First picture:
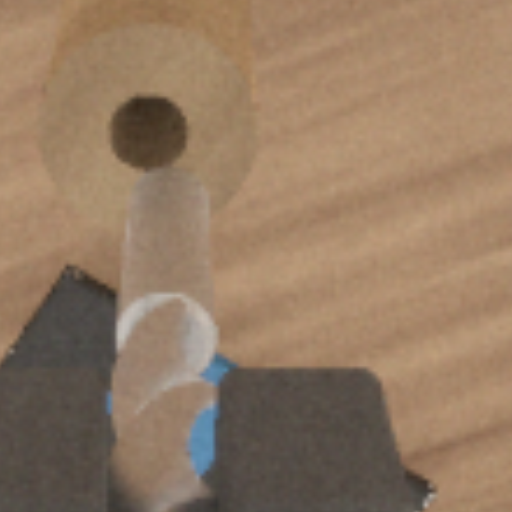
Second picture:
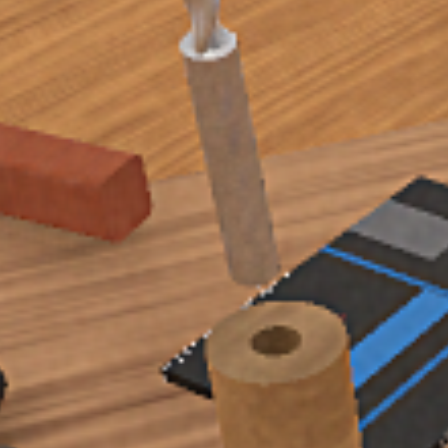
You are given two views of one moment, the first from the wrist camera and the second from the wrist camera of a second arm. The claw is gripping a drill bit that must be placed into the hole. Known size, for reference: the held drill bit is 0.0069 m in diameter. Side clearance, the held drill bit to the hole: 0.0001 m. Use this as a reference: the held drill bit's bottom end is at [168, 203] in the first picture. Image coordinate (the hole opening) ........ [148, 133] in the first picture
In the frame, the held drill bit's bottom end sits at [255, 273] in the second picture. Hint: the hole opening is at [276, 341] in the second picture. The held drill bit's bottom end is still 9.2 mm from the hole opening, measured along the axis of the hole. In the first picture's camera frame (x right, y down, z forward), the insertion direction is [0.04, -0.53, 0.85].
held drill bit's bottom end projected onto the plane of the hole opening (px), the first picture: [169, 164]
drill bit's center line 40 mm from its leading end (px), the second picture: [202, 13]
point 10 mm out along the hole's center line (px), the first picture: [145, 174]
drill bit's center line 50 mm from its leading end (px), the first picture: [164, 414]
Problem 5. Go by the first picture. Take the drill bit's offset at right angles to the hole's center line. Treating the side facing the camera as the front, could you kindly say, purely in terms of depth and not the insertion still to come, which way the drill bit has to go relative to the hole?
Toward the front
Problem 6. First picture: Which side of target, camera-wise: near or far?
Far.
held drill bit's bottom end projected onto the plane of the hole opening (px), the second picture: [264, 328]
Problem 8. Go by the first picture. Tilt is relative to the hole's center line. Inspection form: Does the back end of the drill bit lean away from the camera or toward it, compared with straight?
The back end leans 7° toward the camera.
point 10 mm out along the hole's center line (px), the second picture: [266, 280]
